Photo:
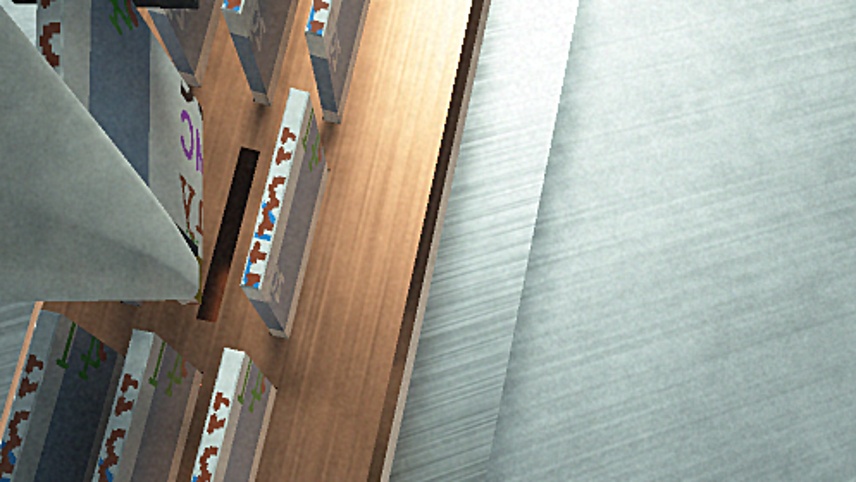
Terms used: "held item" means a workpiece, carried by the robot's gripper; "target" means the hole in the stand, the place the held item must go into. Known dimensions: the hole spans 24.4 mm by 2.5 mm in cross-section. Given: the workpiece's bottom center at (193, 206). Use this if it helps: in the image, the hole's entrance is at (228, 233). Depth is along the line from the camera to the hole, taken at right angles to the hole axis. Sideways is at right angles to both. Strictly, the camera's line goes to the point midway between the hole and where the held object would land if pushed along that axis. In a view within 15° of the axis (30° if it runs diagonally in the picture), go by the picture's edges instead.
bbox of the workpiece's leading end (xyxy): [183, 109, 202, 305]
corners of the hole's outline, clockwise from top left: (240, 146), (260, 151), (216, 323), (195, 318)
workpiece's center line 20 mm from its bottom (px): (116, 116)
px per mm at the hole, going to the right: 7.8
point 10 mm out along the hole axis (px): (209, 201)
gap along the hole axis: 12.0 mm
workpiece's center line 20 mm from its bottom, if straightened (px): (135, 116)
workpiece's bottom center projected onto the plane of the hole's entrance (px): (217, 244)
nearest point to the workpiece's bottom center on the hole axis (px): (205, 193)
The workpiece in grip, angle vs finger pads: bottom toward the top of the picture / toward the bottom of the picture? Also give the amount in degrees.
0.0°
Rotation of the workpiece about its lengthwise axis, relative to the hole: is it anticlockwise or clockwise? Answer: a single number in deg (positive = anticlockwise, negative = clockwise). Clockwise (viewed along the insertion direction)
+13.0
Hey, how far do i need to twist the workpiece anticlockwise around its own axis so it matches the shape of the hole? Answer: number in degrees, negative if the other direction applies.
-13.0
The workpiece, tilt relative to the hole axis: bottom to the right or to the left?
right
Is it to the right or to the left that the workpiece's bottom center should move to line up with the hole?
right
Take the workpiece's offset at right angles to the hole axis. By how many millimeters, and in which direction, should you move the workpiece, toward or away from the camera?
0.7 mm away from the camera
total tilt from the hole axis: 4.8°
